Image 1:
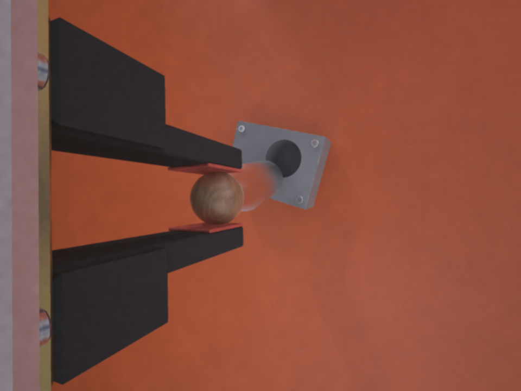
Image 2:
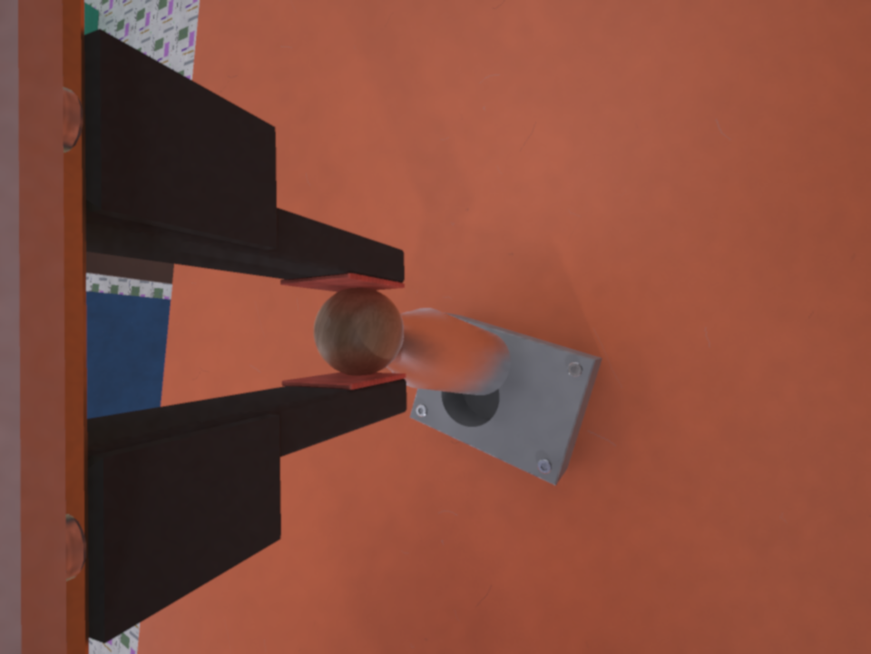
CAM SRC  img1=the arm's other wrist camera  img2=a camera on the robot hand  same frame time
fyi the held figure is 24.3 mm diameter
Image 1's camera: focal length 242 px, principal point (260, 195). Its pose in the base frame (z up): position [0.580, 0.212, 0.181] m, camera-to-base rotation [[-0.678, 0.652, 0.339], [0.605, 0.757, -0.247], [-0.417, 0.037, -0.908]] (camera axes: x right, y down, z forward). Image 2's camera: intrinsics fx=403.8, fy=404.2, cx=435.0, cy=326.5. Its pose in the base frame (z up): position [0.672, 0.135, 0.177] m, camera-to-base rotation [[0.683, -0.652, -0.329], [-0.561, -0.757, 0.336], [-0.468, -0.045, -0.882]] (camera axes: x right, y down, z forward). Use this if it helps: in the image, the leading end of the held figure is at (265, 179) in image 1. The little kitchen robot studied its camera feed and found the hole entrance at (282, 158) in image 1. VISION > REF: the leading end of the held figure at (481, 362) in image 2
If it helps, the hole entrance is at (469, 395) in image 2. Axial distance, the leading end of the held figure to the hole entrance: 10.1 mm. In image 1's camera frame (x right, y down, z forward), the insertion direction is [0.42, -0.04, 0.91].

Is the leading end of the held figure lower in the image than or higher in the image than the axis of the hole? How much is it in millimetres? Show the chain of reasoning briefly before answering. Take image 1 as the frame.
Leading end at (265, 179), hole at (282, 158)
Gap along the axis ≈ 10.1 mm
Pushed straight in, it lands at (271, 179)
Its miss has a component of 22.3 px toward the bottom of the picture
Scale that way ≈ 1.46 px/mm
Offset = 22.3 / 1.46 = 15.3 mm
=> Lower, 15.3 mm
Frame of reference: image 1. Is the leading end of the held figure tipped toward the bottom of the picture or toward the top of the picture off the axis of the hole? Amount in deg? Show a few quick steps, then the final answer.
Leading end at (265, 179)
50 mm back along its center line: (233, 191)
If it were straight, that would be at (223, 176)
The difference has a component of 13.0 px toward the bottom of the picture
At about 2.12 px/mm, that's 13.0 / 2.12 = 6.1 mm
Its back end leans asin(6.1 / 50) = 7° that way, so its leading end points toward the top of the picture
=> Up, 7 degrees
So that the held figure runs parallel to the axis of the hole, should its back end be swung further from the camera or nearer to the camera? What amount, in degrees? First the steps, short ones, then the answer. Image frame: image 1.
Leading end at (265, 179)
50 mm back along its center line: (233, 191)
If it were straight, that would be at (223, 176)
The difference has a component of 11.7 px nearer to the camera
At about 1.82 px/mm, that's 11.7 / 1.82 = 6.4 mm
Its back end leans asin(6.4 / 50) = 7° that way, so its leading end points further from the camera
=> Further, 7 degrees
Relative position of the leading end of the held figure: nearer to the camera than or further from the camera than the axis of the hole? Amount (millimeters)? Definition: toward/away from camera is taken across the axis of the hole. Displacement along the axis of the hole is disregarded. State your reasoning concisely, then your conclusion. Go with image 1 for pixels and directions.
Image 1: leading end at (265, 179), hole at (282, 158)
Image 2: leading end at (481, 362), hole at (469, 395)
Let g be the gap along the axis, d the offset away from image 1's camera, and s the offset downward in image 1
s ≈ 15.3 mm
In image 1 it looks 7.1 mm out along the axis: 0.35 g + 0.93 d - 0.12 s = 7.1
In image 2 it looks -7.5 mm out along the axis: 0.41 g - 0.79 d - 0.45 s = -7.5
Solving: g = 9.9 mm, d = 5.9 mm
=> Further, 5.9 mm
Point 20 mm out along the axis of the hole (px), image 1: (271, 155)
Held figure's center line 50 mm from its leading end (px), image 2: (399, 341)
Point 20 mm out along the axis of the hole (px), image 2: (447, 400)
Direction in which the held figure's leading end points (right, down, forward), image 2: [0.55, 0.19, 0.82]
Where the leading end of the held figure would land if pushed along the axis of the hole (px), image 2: (490, 362)
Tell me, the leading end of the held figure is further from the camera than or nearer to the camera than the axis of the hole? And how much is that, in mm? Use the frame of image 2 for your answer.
Nearer, 11.8 mm
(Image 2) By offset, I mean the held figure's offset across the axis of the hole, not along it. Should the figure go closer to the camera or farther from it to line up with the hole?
Farther
